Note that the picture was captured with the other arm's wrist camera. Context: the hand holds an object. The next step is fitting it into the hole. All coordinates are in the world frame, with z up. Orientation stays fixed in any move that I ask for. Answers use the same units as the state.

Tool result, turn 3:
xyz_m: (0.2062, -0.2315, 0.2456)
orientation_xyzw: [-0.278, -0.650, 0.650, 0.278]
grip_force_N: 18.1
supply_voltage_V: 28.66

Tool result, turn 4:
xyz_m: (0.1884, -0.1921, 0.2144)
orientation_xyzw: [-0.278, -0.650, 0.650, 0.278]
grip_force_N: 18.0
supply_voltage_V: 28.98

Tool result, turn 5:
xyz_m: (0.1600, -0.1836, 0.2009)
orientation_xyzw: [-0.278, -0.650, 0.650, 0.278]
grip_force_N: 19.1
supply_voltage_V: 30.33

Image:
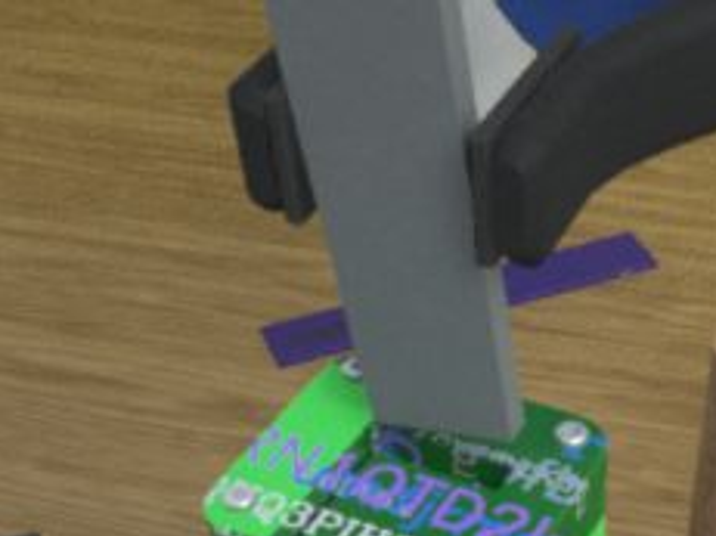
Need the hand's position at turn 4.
(0.1884, -0.1921, 0.2144)
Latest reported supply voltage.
30.33 V
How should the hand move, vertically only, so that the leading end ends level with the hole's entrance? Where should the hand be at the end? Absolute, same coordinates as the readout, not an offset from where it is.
(0.1600, -0.1836, 0.1978)
